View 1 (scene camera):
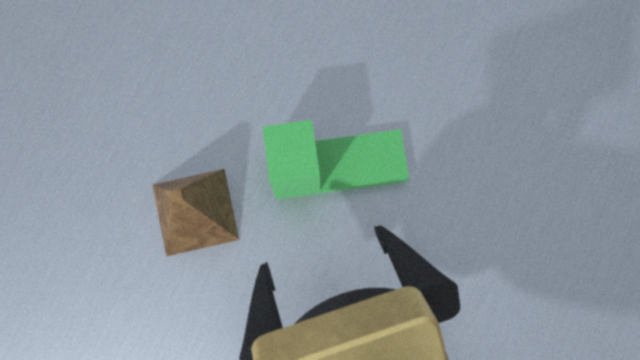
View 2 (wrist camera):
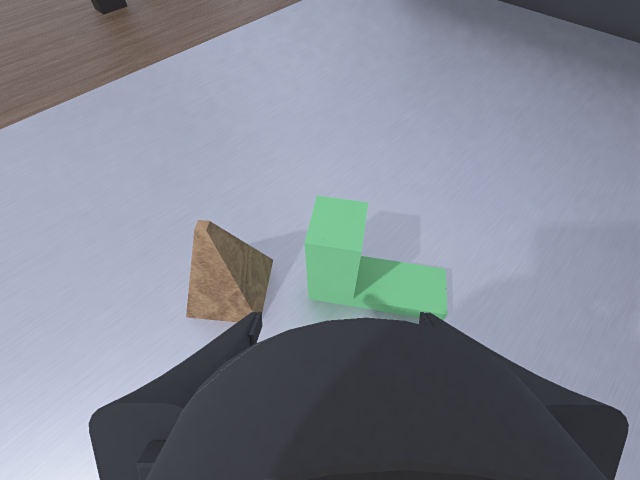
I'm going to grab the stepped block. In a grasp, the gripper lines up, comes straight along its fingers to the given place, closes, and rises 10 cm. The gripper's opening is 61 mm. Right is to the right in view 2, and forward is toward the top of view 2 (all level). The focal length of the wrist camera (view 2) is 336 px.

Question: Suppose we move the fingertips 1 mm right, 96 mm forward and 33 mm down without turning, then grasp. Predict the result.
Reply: It's held firmly, and lifts cleanly.

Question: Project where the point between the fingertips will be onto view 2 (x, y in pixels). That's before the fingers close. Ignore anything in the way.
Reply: (334, 193)

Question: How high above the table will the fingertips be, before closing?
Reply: 50 mm

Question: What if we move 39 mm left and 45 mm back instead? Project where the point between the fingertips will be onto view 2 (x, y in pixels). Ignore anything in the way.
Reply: (222, 455)

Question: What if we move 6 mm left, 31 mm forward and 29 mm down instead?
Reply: (324, 282)
